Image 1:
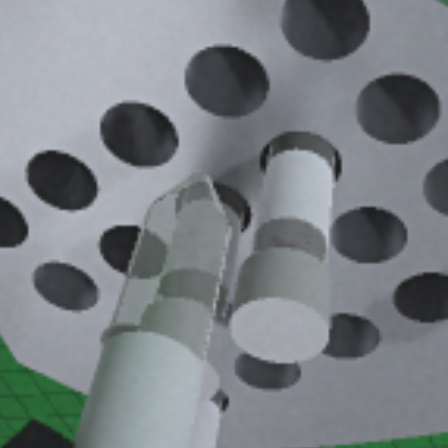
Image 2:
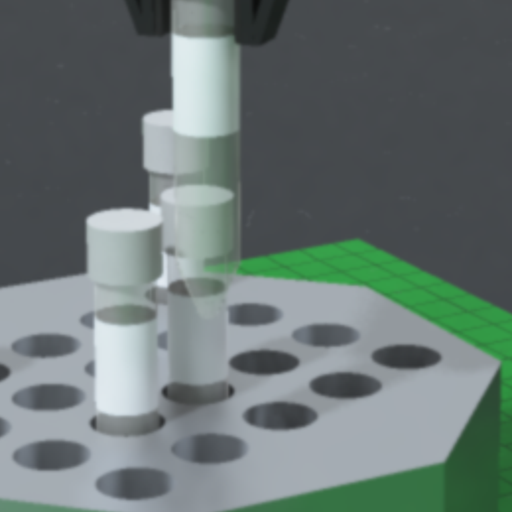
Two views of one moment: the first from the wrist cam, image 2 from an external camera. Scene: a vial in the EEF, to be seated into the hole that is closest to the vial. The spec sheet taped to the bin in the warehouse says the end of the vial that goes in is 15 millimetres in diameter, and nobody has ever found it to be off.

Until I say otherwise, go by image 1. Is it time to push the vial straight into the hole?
Yes. It's lined up and straight, so push it straight in.
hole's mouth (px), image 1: (226, 82)
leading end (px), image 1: (200, 179)
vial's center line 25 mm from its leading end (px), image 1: (175, 271)
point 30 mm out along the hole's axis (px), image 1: (202, 167)
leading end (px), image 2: (208, 316)
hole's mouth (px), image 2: (210, 448)
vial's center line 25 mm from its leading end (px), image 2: (207, 213)
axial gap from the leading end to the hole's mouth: 32.5 mm
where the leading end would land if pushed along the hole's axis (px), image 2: (209, 446)
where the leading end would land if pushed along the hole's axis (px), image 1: (226, 86)
